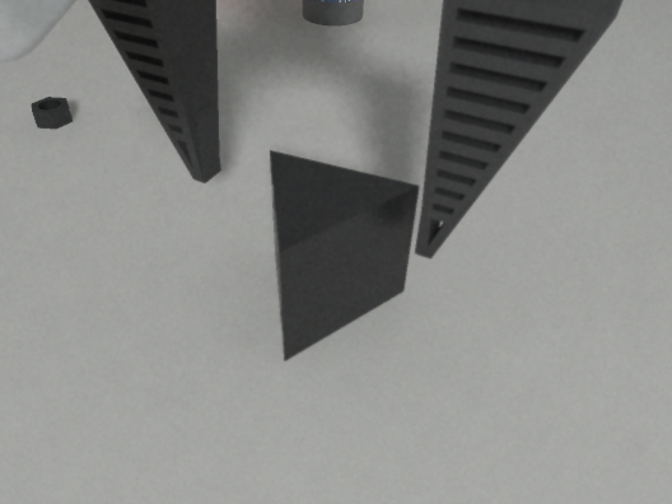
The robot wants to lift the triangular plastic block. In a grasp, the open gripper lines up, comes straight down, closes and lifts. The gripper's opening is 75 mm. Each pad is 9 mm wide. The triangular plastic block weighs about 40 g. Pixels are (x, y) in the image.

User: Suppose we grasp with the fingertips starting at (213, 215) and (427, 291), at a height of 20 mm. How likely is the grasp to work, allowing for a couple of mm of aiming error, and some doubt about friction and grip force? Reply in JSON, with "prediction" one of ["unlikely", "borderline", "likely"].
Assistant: {"prediction": "borderline"}
